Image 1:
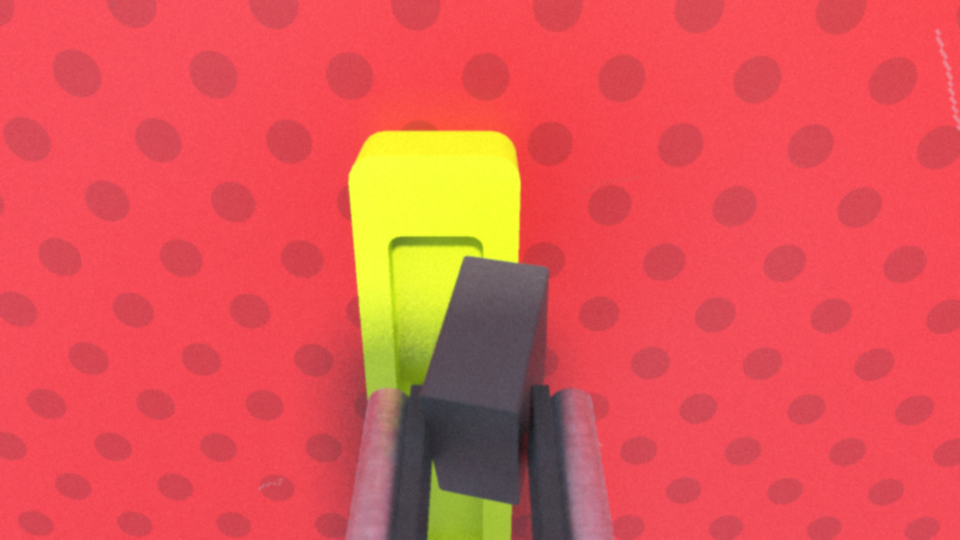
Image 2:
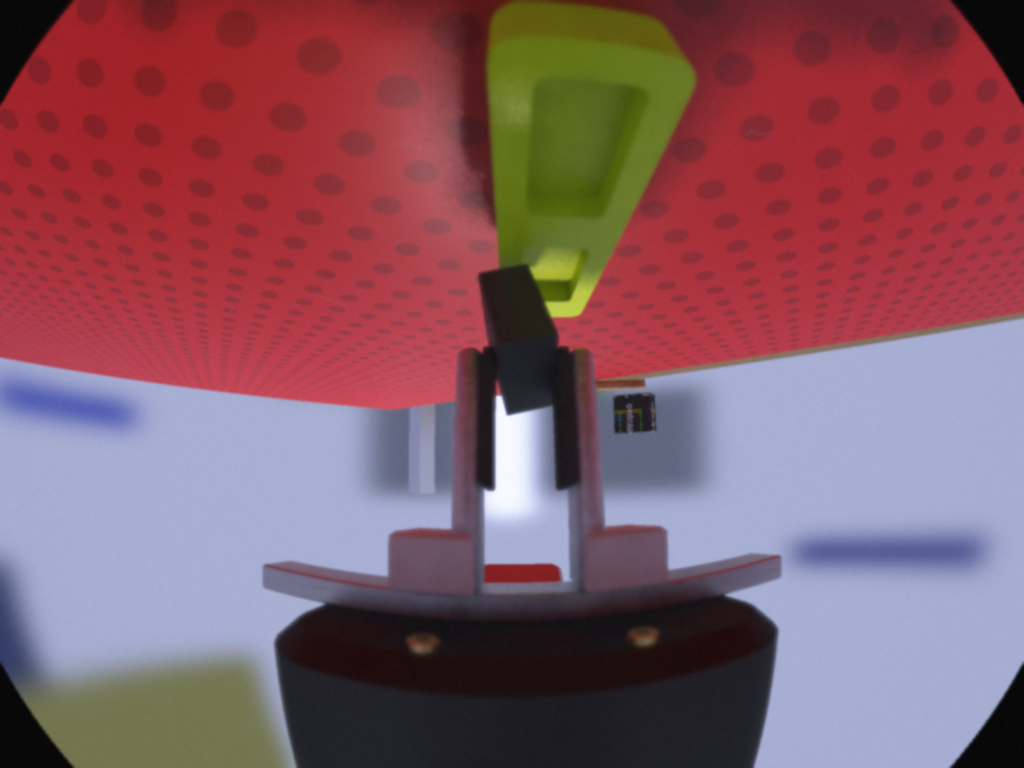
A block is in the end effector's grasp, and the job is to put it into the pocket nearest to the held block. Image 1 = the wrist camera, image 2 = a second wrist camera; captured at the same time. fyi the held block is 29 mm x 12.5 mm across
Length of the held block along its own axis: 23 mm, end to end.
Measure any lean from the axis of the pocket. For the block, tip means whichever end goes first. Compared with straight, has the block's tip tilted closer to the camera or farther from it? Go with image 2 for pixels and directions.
Farther from the camera.
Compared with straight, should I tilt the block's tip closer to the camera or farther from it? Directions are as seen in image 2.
Closer to the camera.
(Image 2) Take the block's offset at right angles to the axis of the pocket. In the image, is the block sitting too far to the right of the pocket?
No
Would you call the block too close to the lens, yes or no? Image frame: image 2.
No
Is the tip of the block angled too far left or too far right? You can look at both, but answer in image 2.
Too far left
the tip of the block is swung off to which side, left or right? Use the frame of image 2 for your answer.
left
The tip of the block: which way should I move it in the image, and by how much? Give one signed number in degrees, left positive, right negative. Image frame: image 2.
-14°
